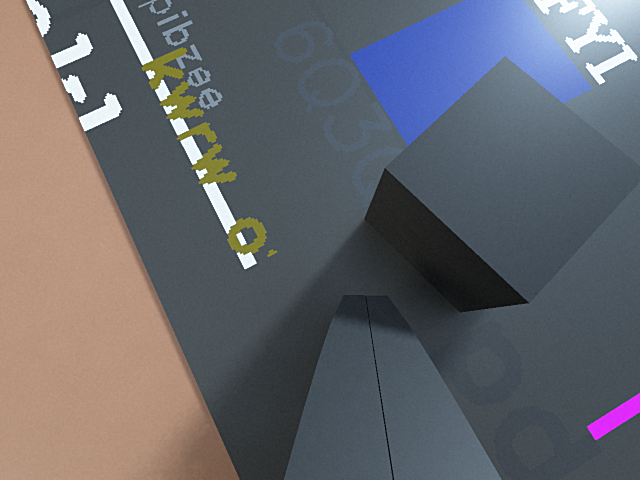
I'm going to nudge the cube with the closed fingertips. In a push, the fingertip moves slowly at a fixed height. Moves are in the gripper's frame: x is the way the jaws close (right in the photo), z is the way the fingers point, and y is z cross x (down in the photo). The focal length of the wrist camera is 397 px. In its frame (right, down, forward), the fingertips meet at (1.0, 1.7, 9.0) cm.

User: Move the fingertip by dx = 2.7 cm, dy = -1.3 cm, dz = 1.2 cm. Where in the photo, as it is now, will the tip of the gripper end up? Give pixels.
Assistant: (478, 240)

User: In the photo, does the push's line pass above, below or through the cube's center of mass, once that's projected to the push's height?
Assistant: Below it

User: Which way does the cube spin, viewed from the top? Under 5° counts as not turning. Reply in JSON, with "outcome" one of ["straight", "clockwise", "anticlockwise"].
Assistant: {"outcome": "anticlockwise"}
